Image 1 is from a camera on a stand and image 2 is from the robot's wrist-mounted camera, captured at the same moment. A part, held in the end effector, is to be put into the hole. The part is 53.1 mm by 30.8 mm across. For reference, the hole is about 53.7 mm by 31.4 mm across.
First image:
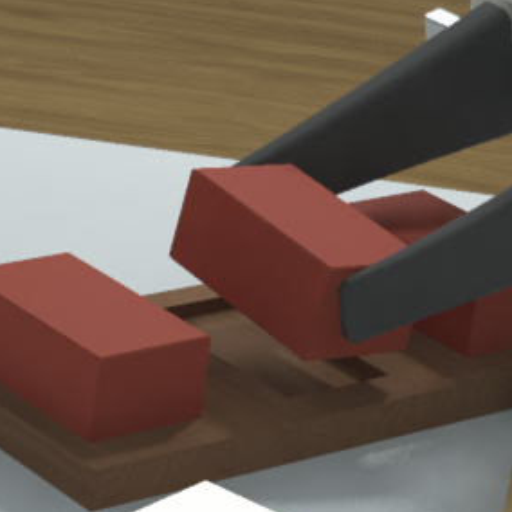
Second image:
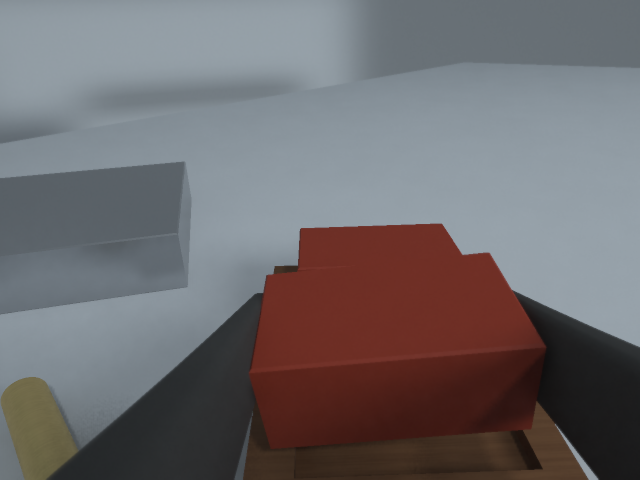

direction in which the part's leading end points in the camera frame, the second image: [0.12, 0.85, 0.51]

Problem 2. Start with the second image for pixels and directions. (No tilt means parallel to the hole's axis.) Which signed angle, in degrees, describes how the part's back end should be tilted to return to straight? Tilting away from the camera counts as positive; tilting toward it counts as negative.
+6°

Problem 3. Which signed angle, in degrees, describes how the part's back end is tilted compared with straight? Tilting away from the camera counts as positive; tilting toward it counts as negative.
-6°
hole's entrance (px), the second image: (404, 416)
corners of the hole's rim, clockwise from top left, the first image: (144, 311), (244, 292), (389, 375), (287, 398)
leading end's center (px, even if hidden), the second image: (388, 382)
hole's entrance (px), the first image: (265, 343)

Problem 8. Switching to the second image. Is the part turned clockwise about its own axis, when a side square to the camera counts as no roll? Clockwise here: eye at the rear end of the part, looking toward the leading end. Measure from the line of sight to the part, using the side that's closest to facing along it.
no
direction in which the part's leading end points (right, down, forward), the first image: [-0.24, 0.89, 0.38]

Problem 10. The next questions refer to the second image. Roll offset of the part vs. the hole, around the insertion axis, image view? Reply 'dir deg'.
cw 2

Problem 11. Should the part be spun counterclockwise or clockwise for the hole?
Counterclockwise
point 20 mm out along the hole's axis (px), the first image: (276, 264)

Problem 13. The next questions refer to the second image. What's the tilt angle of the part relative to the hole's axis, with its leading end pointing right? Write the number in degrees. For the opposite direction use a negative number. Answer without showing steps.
4

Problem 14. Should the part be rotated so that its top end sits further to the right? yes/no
yes
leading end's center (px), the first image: (284, 304)
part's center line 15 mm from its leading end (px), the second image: (385, 334)
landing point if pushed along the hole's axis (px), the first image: (278, 349)
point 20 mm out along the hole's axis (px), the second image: (409, 352)
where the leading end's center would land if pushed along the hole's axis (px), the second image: (387, 418)
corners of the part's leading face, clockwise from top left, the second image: (284, 346), (482, 328), (527, 428), (274, 448)

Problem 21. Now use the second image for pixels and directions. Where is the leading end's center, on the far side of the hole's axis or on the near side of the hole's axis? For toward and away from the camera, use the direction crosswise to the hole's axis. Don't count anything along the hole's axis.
near side
